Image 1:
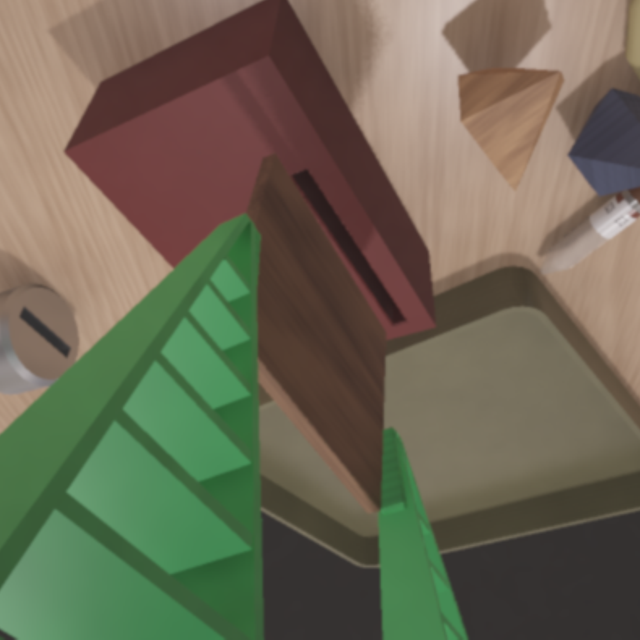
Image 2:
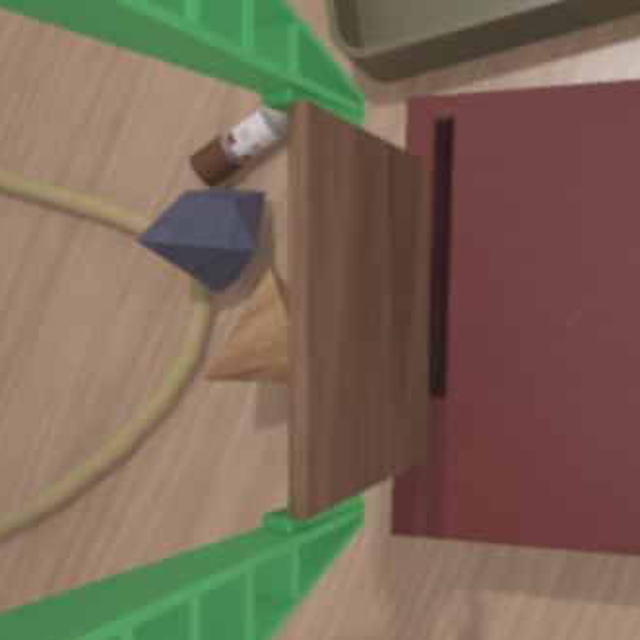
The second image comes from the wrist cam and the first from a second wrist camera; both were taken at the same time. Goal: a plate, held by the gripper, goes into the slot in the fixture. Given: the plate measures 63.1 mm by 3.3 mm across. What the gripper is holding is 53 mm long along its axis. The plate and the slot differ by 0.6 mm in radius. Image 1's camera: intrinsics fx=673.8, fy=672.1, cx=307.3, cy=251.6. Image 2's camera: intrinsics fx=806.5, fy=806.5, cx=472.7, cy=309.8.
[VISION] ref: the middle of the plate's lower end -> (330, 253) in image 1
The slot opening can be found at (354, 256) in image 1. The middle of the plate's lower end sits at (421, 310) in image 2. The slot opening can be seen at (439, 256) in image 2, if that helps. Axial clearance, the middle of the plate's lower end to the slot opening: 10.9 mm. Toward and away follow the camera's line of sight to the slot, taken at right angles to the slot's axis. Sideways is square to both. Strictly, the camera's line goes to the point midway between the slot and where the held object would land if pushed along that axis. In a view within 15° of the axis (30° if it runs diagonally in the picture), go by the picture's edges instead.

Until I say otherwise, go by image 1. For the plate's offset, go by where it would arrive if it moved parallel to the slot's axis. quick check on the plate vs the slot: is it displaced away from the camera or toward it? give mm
toward the camera, 12 mm
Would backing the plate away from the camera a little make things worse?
No
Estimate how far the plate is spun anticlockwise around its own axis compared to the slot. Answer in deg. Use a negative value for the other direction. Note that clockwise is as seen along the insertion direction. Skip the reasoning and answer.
0
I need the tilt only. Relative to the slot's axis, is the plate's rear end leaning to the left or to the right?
Left
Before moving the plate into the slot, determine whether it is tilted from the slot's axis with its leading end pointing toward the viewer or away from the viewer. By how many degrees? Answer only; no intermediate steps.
Away, 5°
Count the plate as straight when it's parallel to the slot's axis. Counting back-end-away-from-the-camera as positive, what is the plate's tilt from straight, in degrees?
-5 degrees
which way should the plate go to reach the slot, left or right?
right
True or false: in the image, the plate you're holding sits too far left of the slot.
True
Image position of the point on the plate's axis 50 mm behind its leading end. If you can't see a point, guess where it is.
(308, 415)
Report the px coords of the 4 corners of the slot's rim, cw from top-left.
(291, 176), (307, 170), (406, 321), (393, 325)
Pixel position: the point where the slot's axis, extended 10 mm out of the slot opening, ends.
(354, 282)
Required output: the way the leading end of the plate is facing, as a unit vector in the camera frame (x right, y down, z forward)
[0.11, -0.64, 0.76]
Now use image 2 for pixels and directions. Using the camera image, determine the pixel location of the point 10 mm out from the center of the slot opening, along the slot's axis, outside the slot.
(424, 248)
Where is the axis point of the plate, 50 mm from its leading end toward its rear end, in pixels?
(307, 310)
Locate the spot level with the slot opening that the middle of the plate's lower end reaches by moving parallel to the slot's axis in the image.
(438, 315)
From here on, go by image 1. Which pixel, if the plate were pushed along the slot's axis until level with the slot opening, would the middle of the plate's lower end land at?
(332, 223)
